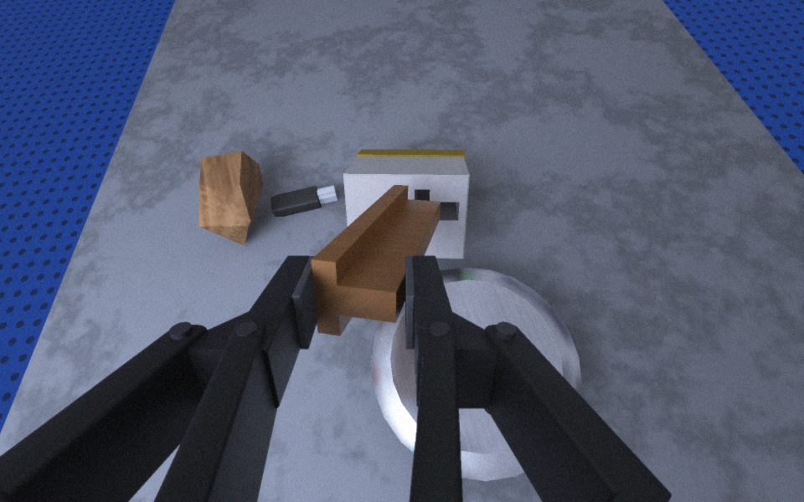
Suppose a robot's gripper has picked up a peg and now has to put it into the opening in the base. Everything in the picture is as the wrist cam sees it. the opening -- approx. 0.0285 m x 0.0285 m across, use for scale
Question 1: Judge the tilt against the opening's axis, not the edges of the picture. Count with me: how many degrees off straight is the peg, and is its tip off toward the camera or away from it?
3 degrees, away from the camera.

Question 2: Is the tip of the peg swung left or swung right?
It's swung right.

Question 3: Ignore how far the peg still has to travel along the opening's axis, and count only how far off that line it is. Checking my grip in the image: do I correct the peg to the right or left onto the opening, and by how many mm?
Right, 11.9 mm

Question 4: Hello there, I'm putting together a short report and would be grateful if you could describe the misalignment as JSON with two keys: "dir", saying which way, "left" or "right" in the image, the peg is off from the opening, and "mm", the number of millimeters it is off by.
{"dir": "left", "mm": 11.9}

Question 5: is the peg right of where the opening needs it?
no

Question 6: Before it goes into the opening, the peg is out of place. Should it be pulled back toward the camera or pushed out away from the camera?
Pushed out
